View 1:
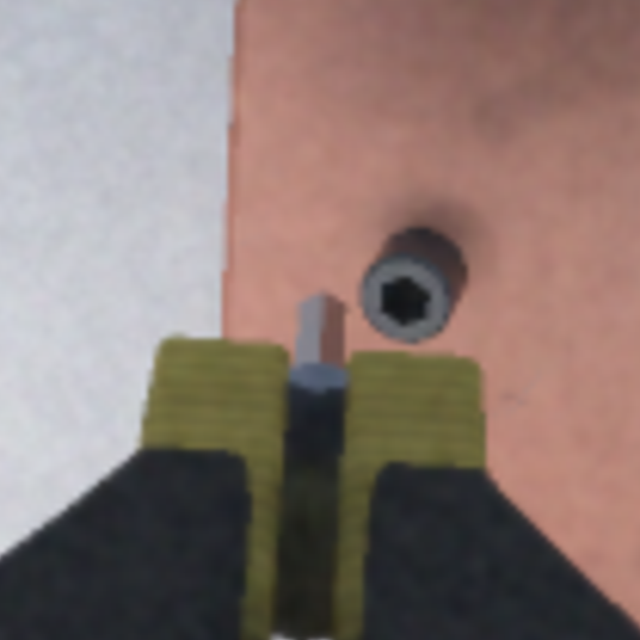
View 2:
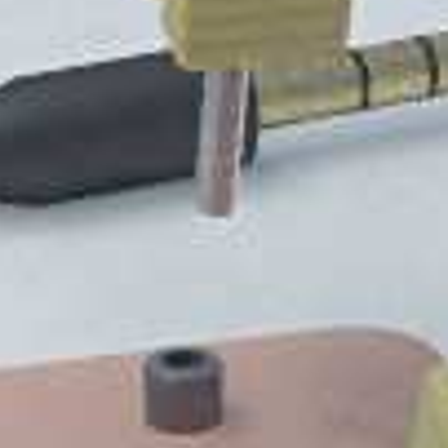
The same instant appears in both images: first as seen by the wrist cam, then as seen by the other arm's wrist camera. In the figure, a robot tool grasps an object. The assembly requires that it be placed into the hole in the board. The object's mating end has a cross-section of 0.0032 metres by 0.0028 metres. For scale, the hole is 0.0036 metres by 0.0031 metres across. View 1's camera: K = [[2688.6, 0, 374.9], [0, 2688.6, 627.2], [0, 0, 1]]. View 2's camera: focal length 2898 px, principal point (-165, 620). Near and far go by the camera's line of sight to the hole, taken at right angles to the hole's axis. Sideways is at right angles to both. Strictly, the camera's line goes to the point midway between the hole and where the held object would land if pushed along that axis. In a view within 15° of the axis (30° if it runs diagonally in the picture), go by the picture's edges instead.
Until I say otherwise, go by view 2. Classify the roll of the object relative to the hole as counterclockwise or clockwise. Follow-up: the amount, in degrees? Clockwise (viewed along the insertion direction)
Can't tell exactly from this view: somewhere between 24° clockwise and 5° counterclockwise. A closer look or another angle would help.
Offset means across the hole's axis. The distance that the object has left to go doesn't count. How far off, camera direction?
4 mm too far from the camera.
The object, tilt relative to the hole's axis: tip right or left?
left
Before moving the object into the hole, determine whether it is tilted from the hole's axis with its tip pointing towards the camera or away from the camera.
away
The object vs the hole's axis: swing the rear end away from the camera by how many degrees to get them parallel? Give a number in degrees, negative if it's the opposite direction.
12
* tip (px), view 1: (322, 314)
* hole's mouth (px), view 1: (404, 301)
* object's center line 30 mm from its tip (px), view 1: (306, 558)
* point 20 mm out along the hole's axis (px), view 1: (327, 438)
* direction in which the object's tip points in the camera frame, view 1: [0.01, -0.51, 0.86]
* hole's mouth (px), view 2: (183, 359)
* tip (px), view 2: (215, 208)
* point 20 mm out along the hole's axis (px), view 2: (181, 108)
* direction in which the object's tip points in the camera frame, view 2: [0.02, 0.74, 0.68]
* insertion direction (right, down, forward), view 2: [0.06, 0.86, 0.50]
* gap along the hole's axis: 11 mm
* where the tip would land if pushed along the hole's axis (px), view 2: (215, 339)
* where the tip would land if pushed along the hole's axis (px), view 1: (364, 247)
